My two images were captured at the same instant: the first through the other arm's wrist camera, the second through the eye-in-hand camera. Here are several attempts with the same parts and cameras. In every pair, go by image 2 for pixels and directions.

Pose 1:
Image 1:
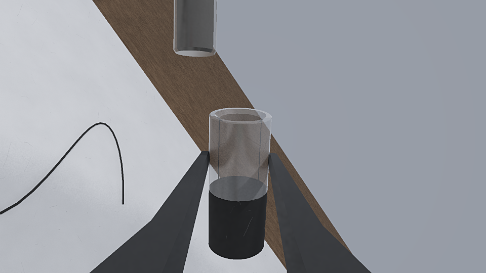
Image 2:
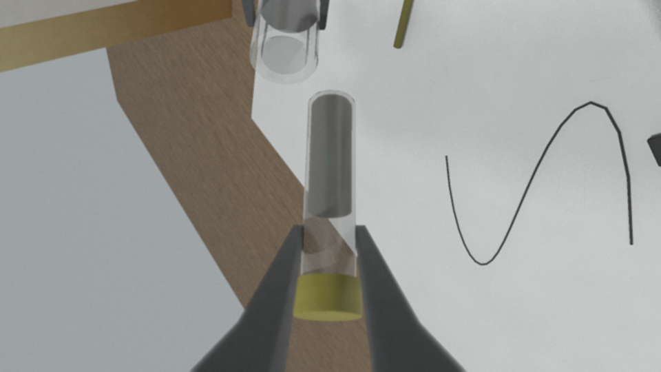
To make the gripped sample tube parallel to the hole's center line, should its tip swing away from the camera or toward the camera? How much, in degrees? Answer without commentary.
away, 14°
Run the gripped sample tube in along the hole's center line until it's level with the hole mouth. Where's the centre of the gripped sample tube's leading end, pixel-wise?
(332, 56)
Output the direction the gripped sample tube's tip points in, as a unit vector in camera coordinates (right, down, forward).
[0.02, -0.92, 0.39]

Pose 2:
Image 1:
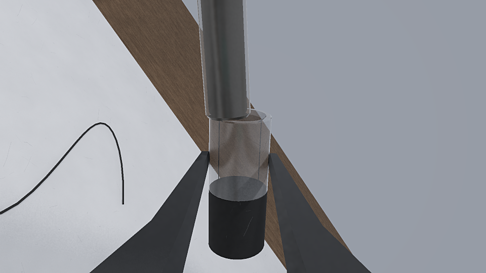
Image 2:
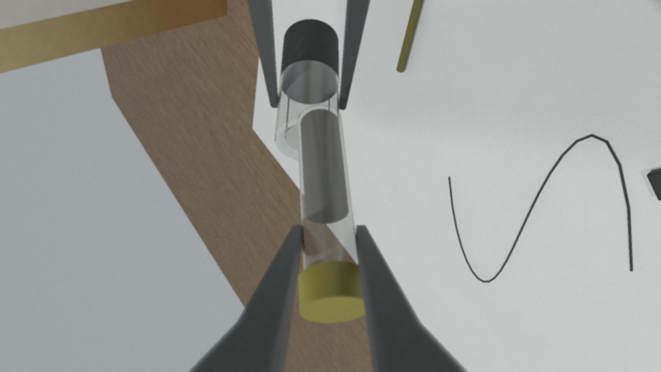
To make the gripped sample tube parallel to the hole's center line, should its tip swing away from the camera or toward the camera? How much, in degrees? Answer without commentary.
0°
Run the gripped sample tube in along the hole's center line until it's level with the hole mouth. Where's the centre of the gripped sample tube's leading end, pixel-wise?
(319, 111)
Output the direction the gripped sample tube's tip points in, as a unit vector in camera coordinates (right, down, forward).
[-0.07, -0.82, 0.57]

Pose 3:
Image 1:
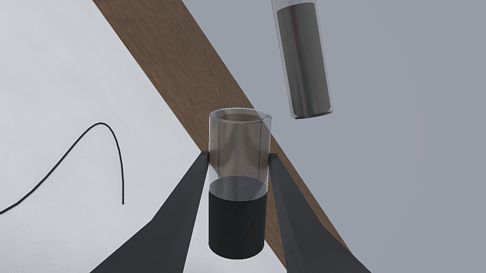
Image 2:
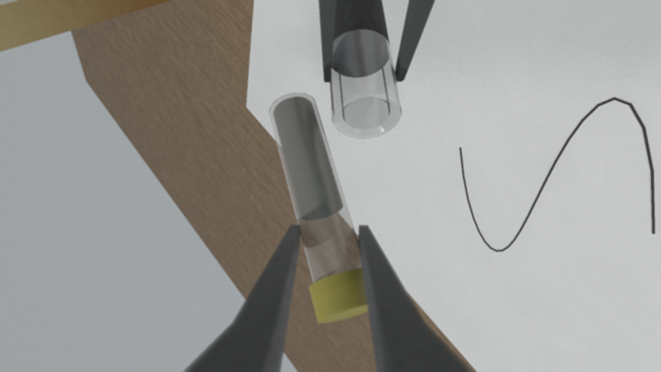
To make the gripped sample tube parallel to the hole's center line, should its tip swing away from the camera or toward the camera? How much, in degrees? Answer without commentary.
away, 11°
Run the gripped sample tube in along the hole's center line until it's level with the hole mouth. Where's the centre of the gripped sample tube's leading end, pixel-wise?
(291, 97)
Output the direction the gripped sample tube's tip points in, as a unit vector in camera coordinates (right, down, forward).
[-0.27, -0.89, 0.36]

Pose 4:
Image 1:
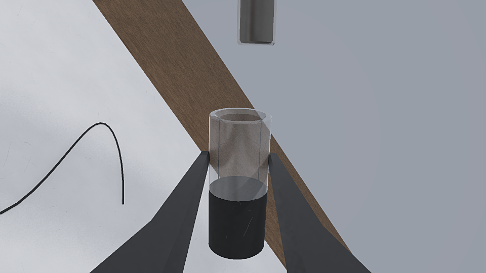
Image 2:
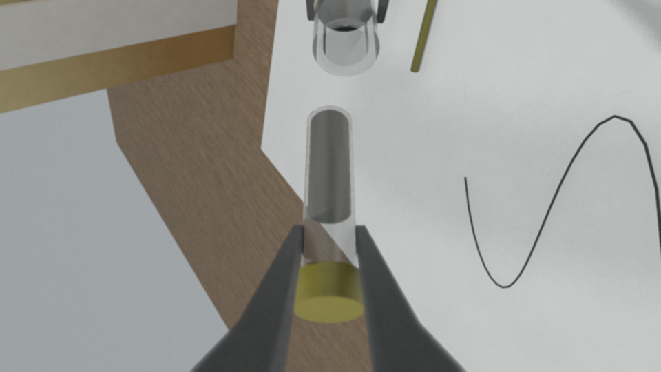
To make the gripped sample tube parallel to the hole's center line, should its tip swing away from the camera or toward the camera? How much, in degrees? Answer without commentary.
away, 6°
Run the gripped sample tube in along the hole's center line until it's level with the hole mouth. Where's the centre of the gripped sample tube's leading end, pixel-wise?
(330, 74)
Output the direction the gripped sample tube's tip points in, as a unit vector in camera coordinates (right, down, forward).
[0.00, -0.81, 0.58]
